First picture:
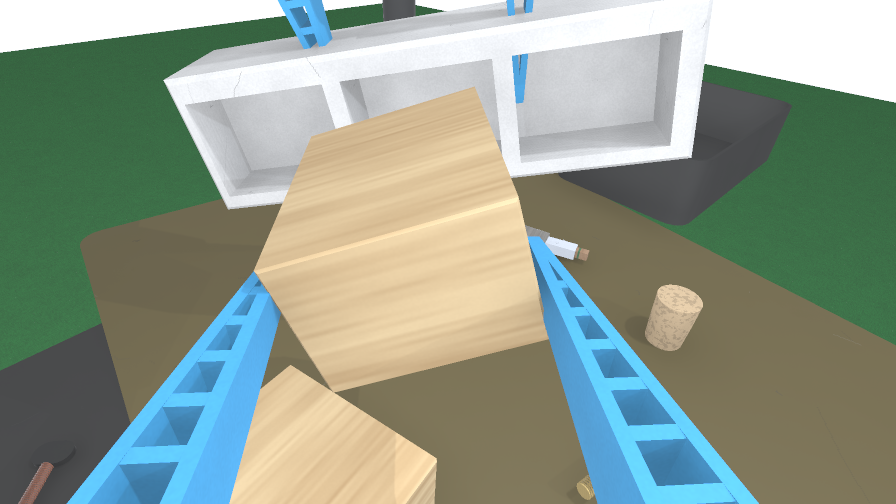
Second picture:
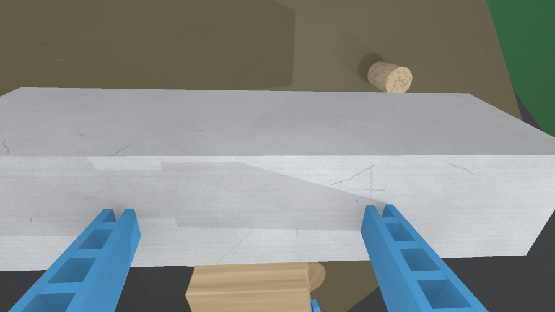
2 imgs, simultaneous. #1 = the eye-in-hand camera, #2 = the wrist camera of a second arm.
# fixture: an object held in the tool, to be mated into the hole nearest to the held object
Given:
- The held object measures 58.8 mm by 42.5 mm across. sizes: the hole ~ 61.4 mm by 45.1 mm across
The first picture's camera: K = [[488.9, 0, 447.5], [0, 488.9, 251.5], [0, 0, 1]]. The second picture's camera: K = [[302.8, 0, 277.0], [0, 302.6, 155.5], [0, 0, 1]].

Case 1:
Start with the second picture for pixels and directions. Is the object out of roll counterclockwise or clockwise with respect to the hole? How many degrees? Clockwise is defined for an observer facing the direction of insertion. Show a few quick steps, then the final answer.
Across its leading end, its midline runs from [198, 259] to [304, 254]
Matched to the hole, that would run from [196, 263] to [304, 249]
So it's rolled about 6° counterclockwise
Answer: counterclockwise, 6°
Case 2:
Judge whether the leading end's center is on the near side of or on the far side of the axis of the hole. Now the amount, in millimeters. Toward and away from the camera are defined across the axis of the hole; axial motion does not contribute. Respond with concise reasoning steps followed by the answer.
The second picture: leading end at [250, 256], hole at [253, 210]
The first picture: leading end at [411, 165], hole at [424, 125]
Let g be the gap along the axis, d the offset away from the second picture's camera, and s the offset to the right in the second picture
s ≈ -1.8 mm
In the second picture it looks 24.1 mm out along the axis: 0.77 g - 0.64 d - 0.01 s = 24.1
In the first picture it looks 15.4 mm out along the axis: 0.4 g + 0.83 d - 0.4 s = 15.4
Solving: g = 32.8 mm, d = 1.9 mm
Answer: far side, 1.9 mm
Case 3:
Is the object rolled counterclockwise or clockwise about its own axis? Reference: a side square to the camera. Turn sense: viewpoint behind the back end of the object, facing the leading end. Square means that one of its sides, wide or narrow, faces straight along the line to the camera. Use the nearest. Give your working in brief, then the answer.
Across its leading end, its midline runs from [198, 259] to [304, 254]
Square to the camera, that would run from [196, 271] to [301, 243]
So it's rolled about 16° counterclockwise
Answer: counterclockwise
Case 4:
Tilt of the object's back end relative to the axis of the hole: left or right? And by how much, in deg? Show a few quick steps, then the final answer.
Leading end at [250, 256]
30 mm back along its center line: [258, 293]
If it were straight, that would be at [250, 293]
The difference has a component of 7.6 px right
At about 1.73 px/mm, that's 7.6 / 1.73 = 4.4 mm
Its back end leans asin(4.4 / 30) = 8° that way, so its leading end points left
Answer: right, 8°
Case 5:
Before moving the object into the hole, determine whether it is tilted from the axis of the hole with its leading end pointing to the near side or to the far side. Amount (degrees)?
far side, 1°
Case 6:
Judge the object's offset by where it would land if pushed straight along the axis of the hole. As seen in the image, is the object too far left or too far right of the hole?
Too far left
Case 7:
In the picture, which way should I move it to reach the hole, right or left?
right
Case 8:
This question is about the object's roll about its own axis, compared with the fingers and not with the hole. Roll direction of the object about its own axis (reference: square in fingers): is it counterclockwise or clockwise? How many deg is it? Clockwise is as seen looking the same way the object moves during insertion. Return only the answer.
counterclockwise, 17°
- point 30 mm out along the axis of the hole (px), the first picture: [415, 156]
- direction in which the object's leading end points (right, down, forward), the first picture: [-0.07, -0.57, 0.82]
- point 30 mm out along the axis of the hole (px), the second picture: [253, 255]
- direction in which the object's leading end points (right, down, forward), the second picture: [-0.11, -0.87, -0.49]
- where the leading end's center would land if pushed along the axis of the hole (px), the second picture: [249, 208]
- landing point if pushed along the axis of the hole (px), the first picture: [421, 129]
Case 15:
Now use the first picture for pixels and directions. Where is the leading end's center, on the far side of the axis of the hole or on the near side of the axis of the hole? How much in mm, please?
far side, 2.5 mm
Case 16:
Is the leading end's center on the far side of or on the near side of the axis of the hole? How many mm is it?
far side, 2.5 mm
